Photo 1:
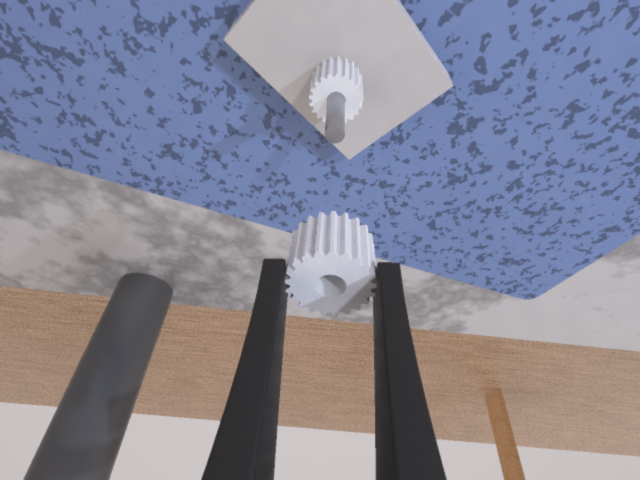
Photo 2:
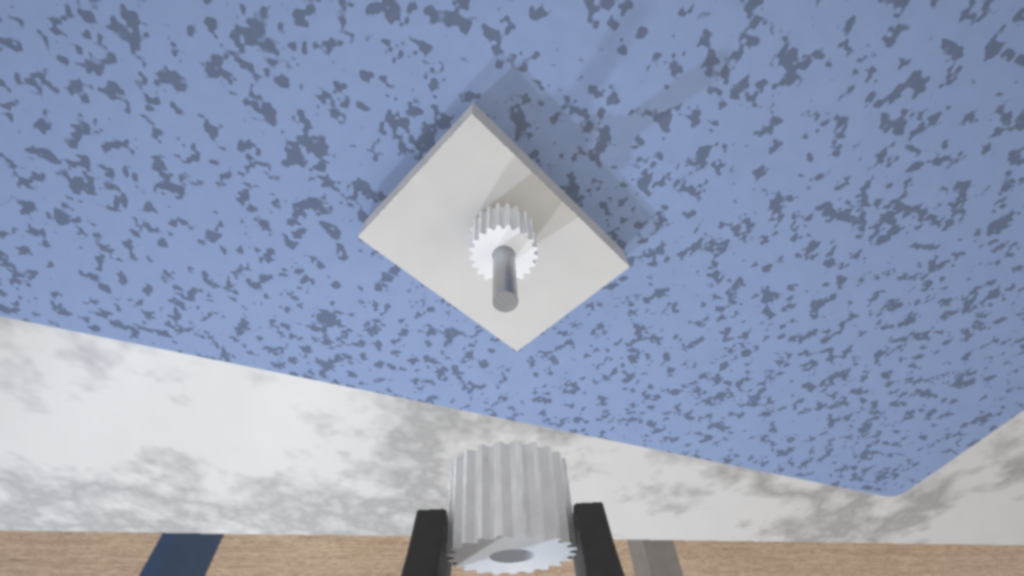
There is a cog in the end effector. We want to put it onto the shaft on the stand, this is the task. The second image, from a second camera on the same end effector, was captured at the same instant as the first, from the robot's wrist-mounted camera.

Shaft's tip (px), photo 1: x=334, y=134
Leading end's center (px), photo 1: x=332, y=244
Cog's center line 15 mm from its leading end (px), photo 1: x=330, y=274
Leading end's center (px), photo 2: x=508, y=467
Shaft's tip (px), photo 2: x=505, y=302
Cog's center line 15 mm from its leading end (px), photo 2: x=511, y=530
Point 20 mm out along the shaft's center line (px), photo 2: x=506, y=337
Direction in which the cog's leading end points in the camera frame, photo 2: [-0.04, -0.71, 0.70]
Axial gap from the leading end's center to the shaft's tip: 69.4 mm
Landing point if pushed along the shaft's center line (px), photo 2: x=503, y=302
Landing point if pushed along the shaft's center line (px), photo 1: x=336, y=135

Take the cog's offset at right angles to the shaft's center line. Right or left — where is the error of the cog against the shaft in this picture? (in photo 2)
Left

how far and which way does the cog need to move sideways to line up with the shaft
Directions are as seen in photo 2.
0.7 mm right

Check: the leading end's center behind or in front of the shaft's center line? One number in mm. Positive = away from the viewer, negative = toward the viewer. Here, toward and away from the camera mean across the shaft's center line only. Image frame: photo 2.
0.0

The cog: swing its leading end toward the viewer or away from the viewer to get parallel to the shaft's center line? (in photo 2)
Away

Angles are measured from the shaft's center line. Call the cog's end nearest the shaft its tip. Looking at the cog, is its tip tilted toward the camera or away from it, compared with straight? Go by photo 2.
toward
